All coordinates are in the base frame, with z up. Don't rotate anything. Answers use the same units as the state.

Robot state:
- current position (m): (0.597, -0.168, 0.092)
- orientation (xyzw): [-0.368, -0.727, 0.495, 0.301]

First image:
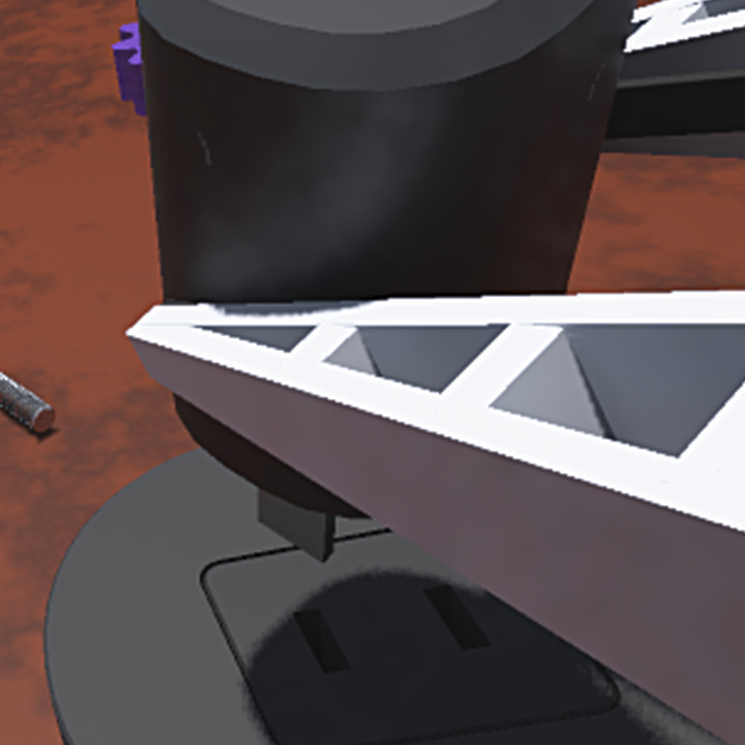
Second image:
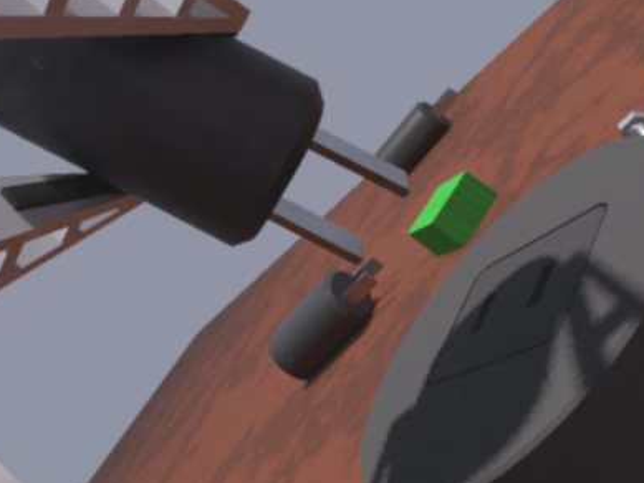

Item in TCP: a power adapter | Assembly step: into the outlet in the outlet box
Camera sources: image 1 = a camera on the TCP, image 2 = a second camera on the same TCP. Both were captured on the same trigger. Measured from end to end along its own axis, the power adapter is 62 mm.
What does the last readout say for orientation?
[-0.368, -0.727, 0.495, 0.301]
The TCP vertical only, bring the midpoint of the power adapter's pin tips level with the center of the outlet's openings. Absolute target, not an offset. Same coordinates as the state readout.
(0.597, -0.168, 0.072)
